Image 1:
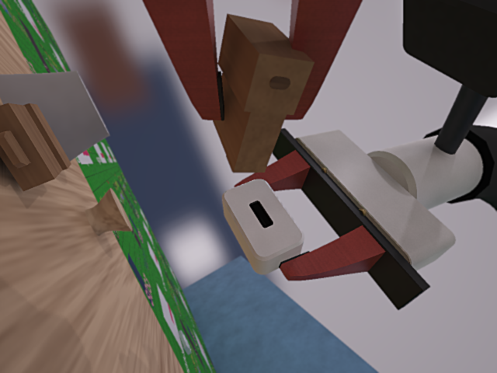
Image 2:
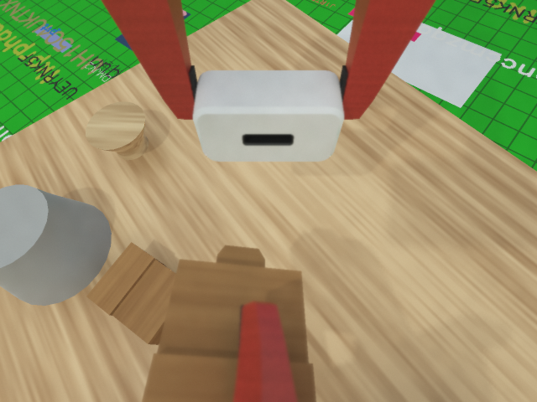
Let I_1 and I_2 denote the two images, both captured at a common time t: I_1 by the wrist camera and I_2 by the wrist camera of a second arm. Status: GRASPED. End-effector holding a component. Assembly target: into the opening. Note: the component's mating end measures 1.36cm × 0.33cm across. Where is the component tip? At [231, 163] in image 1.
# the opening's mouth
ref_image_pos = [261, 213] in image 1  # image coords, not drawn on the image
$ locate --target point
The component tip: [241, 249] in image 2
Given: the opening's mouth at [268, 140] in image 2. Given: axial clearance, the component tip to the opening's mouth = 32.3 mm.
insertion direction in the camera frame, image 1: [0.01, 0.64, 0.77]
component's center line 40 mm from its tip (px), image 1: [258, 66]
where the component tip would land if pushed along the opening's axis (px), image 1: [235, 210]
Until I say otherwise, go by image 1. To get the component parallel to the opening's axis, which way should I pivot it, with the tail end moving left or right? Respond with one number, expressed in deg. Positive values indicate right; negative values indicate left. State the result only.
-15.1
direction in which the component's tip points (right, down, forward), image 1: [-0.25, 0.72, 0.65]
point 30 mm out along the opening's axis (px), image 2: [267, 228]
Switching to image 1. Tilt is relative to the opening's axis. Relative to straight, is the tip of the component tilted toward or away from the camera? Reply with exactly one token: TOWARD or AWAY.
TOWARD
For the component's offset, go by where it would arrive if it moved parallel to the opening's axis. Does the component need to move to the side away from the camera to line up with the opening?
No
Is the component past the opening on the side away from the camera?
Yes
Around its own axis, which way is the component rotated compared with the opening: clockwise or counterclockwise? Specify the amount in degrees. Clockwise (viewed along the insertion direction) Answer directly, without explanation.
clockwise, 9.8°
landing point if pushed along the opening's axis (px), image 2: [245, 159]
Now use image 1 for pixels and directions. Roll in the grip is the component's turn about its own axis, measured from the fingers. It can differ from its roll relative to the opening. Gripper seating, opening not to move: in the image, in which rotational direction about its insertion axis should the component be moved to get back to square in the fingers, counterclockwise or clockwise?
Clockwise
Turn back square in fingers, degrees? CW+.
+18.5°
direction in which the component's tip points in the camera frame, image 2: [0.01, -0.71, 0.70]
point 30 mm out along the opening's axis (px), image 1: [262, 171]
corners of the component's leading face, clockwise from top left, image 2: [225, 245], [258, 248], [257, 253], [224, 249]
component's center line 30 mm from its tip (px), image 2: [233, 356]
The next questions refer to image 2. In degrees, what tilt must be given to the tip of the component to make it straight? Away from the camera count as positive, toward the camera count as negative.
-16.9°
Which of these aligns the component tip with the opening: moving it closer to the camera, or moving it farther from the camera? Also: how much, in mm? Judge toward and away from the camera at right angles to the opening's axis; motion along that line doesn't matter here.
closer, 11 mm
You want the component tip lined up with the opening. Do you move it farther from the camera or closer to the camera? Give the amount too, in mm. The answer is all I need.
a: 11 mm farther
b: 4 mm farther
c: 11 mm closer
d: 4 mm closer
c
